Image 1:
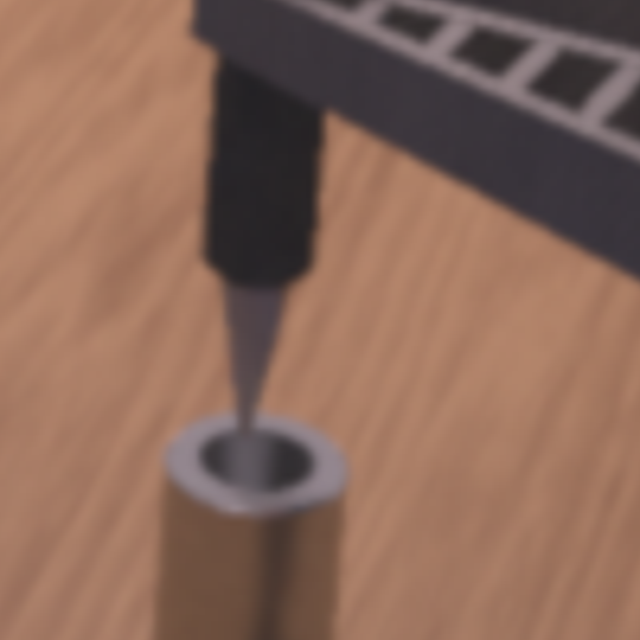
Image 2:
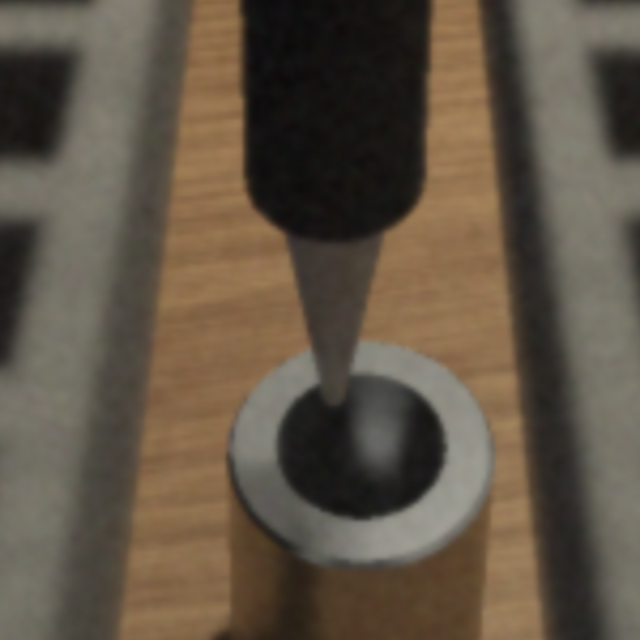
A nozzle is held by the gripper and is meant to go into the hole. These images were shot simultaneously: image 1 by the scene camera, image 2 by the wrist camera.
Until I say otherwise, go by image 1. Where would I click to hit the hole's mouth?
(256, 459)

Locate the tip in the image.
(244, 433)

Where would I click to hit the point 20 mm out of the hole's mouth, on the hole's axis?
(271, 277)

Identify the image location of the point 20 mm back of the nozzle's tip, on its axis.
(258, 250)

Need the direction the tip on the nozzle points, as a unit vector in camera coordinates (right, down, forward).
[-0.04, 0.94, 0.34]

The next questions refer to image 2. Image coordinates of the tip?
(333, 396)

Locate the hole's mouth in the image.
(361, 443)

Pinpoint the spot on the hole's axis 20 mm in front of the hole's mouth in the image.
(367, 219)

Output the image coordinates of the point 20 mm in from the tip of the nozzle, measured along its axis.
(335, 166)

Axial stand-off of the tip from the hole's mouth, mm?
3.7 mm

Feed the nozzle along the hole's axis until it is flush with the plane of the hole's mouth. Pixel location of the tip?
(333, 434)

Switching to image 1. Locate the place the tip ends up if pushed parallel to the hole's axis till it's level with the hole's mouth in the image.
(242, 466)

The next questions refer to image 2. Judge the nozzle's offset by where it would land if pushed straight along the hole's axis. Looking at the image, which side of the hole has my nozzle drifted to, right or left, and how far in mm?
Left, 1.9 mm

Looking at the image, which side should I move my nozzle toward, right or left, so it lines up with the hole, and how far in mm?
Right, 1.9 mm

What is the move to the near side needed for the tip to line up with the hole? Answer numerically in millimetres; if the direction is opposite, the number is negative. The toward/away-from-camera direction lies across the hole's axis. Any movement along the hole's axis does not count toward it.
0.6

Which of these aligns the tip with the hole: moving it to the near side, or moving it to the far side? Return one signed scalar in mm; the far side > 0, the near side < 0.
-0.6

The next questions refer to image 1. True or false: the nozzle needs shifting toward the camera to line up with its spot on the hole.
False

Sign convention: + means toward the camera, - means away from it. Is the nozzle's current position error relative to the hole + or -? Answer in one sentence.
The error is +.

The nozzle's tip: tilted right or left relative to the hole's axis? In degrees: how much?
0 degrees

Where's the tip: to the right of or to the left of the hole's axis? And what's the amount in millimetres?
left, 1.4 mm

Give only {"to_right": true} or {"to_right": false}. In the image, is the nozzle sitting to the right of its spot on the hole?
{"to_right": false}
